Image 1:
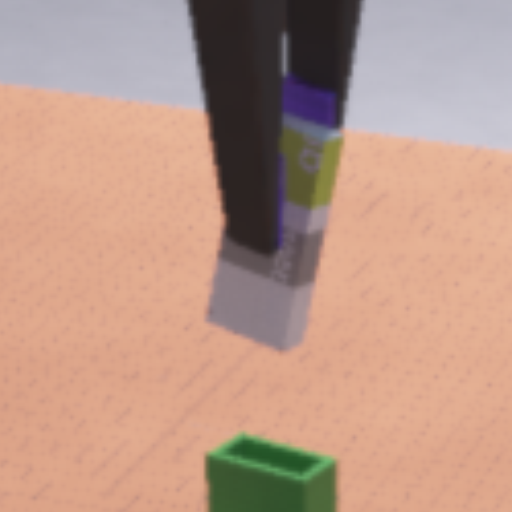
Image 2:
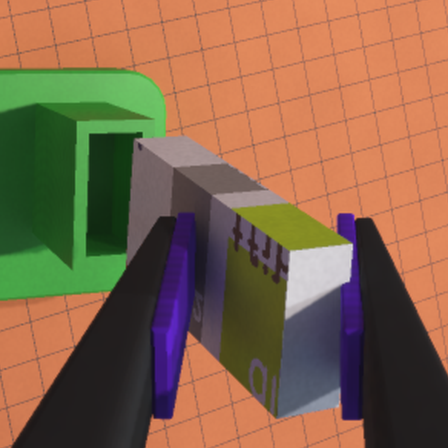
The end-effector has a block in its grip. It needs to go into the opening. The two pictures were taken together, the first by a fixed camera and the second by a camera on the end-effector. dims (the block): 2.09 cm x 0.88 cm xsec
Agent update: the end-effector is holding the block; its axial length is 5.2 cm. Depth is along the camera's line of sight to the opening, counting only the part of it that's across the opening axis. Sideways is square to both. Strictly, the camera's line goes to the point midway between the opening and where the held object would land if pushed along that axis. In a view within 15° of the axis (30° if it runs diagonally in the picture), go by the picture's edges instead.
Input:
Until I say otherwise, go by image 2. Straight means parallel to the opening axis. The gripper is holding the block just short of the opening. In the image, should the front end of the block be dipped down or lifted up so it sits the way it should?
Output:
down

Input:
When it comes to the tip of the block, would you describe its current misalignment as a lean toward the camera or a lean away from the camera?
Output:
Toward

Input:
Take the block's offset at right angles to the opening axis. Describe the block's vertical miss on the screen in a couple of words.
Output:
Too far up

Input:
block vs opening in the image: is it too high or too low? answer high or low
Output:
high

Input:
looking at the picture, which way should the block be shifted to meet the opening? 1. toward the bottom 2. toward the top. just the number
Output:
1

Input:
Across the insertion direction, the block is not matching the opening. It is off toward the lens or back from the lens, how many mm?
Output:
Toward the lens, 3.6 mm.
